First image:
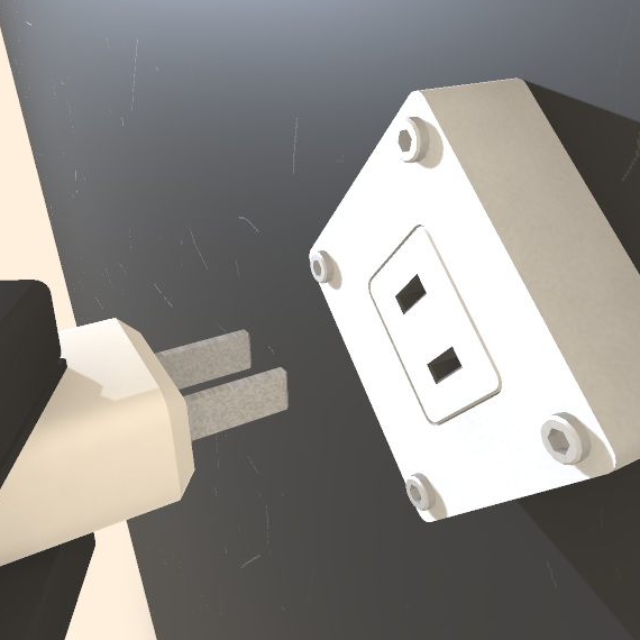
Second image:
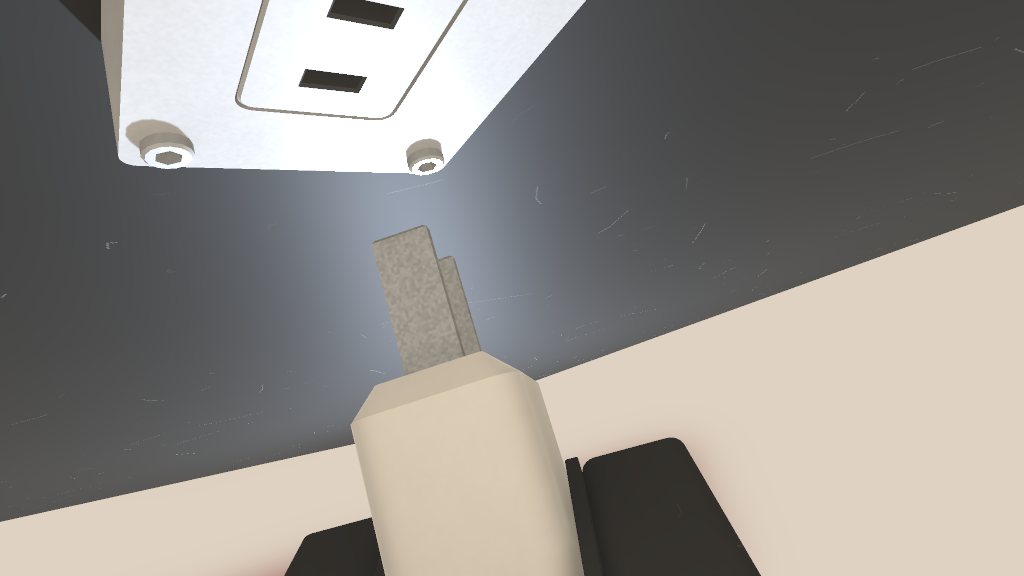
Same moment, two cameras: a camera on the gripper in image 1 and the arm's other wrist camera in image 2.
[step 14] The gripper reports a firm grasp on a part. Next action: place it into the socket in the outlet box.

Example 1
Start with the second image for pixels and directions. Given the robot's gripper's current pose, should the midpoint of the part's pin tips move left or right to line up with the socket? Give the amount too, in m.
0.0016 m left

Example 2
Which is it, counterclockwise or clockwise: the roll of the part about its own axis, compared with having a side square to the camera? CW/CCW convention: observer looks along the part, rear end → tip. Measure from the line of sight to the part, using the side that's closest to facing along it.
Counterclockwise

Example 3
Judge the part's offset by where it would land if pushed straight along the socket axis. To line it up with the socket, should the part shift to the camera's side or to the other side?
the camera's side

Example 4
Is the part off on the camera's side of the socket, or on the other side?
the other side

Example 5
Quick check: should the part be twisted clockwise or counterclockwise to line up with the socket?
clockwise

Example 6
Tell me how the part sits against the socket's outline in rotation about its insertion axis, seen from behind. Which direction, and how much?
Counterclockwise, 41 degrees
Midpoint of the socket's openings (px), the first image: (426, 329)
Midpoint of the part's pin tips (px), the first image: (267, 366)
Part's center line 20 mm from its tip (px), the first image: (135, 406)
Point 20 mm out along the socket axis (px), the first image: (317, 363)
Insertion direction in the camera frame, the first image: [0.89, -0.24, 0.40]
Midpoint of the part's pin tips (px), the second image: (416, 249)
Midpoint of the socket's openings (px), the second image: (348, 49)
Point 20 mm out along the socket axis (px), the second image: (386, 191)
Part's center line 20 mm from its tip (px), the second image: (461, 412)
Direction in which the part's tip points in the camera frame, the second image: [-0.29, -0.93, 0.24]
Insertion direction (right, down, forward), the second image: [-0.29, -0.93, 0.24]
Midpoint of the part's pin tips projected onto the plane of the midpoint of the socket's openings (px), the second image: (365, 65)
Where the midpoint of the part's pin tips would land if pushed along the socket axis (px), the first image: (411, 323)
